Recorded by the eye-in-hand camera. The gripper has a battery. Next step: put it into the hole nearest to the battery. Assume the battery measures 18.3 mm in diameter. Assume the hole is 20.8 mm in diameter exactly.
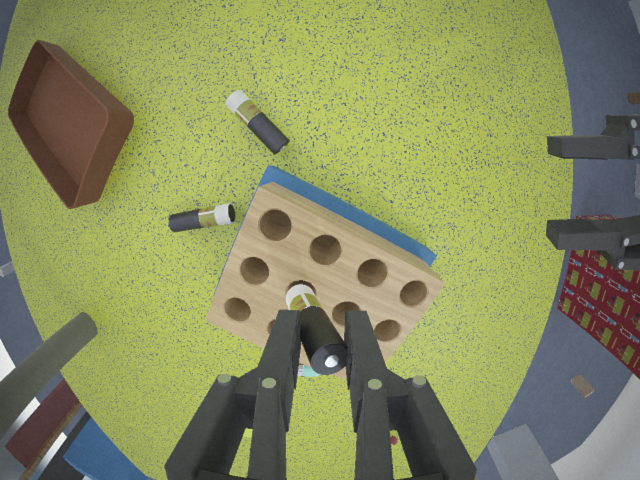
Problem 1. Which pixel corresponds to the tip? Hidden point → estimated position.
(299, 297)
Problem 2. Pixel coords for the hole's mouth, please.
(301, 294)
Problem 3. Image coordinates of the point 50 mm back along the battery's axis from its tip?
(321, 341)
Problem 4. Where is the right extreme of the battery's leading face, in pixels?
(313, 298)
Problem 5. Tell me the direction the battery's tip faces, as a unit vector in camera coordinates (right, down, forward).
[-0.27, -0.23, 0.93]
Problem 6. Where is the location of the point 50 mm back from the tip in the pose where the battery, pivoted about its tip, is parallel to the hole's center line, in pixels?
(291, 346)
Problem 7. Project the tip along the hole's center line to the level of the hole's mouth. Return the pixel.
(301, 288)
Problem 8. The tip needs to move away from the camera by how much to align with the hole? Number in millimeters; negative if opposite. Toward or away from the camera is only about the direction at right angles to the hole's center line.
+4.2
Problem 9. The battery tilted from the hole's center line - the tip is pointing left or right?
Left
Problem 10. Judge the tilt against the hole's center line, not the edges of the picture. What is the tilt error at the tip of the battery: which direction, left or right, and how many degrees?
Left, 16.0°
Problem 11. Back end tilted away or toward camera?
toward
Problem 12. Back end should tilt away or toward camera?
away
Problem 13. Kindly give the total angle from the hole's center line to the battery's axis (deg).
16.9°
